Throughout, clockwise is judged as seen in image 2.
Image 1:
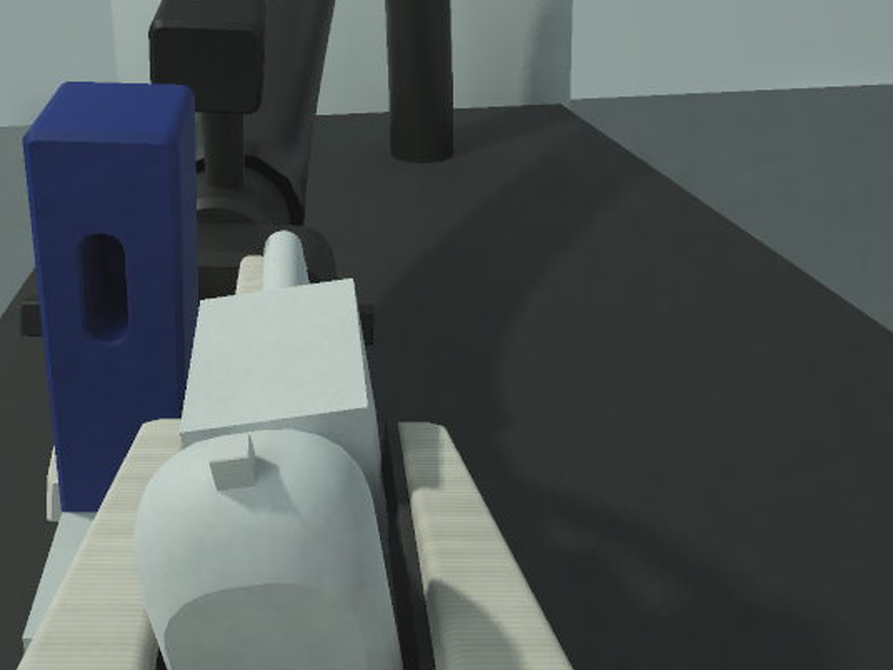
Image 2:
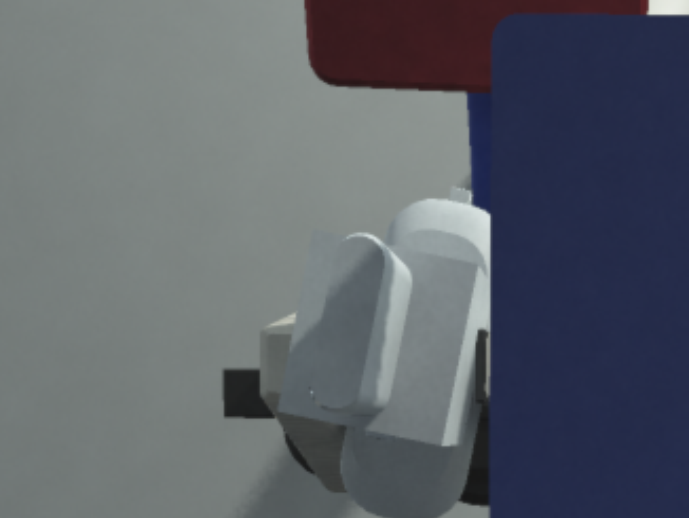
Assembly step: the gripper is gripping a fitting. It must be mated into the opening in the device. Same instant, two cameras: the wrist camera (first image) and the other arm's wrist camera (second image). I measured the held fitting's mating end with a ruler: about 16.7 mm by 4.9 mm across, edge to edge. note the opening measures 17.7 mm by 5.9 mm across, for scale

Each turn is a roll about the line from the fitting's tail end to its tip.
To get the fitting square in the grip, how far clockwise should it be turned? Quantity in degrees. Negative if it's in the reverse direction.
-11
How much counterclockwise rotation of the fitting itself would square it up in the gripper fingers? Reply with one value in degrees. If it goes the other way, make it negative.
11
